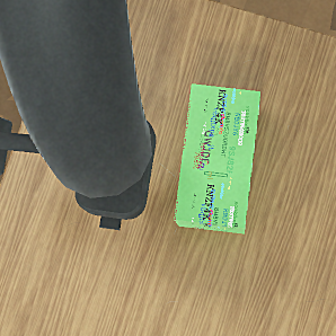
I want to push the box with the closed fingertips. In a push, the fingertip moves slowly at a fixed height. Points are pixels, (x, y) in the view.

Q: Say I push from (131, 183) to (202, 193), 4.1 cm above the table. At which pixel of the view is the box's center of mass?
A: (218, 160)

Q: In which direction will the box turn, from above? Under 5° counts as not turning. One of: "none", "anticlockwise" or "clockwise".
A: anticlockwise
